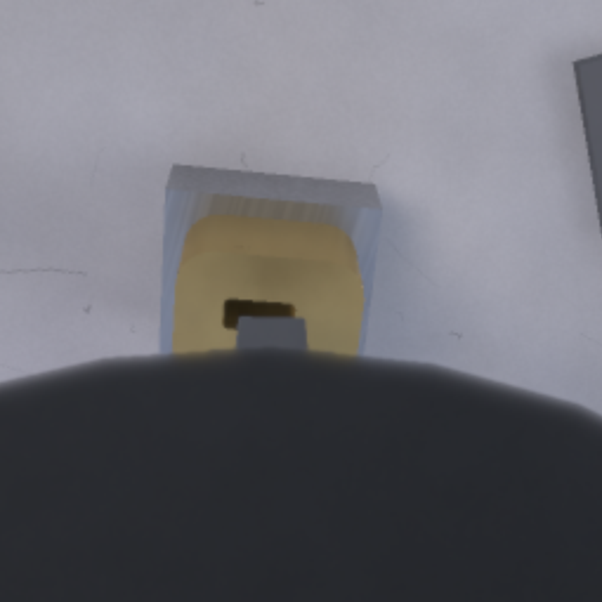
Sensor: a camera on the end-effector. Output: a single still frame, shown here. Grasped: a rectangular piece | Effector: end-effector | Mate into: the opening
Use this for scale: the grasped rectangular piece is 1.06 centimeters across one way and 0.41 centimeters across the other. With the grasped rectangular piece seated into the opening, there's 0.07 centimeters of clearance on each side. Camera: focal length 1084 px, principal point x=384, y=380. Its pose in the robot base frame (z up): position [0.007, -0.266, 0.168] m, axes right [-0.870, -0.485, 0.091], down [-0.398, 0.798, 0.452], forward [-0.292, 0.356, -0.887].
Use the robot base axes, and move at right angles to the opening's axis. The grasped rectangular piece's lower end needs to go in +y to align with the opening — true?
yes
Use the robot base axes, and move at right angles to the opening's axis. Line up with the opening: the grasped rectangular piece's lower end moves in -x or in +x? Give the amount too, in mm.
+x, 0.9 mm
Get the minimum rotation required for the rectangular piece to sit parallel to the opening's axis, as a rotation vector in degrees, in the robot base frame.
[-6, -3, 0]
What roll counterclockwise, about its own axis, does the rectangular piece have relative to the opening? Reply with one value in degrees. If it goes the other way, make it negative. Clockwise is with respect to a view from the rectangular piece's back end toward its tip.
4
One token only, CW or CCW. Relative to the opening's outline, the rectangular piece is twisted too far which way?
CCW
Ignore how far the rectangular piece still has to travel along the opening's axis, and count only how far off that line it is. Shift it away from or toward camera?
Away
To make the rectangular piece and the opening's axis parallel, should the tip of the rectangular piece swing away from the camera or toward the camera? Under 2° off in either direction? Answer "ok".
toward
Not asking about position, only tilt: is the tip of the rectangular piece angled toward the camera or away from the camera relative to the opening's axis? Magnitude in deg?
away, 6°
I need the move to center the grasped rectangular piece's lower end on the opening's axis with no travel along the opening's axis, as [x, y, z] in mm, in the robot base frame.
[0.9, 3.0, 0.0]
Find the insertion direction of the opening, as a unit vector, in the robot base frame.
[0.00, 0.00, -1.00]
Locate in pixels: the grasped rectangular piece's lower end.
x=271, y=329
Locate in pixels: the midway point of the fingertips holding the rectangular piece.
x=271, y=365
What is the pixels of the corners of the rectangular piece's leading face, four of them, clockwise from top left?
x=238, y=316, x=305, y=318, x=305, y=342, x=238, y=341
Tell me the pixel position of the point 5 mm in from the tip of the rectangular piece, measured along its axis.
x=271, y=339
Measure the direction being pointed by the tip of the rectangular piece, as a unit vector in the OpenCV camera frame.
[-0.09, -0.35, 0.93]
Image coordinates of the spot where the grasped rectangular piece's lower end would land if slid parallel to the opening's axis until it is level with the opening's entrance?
x=272, y=304
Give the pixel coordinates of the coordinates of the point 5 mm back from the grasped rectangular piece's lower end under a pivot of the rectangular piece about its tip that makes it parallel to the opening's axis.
x=271, y=343
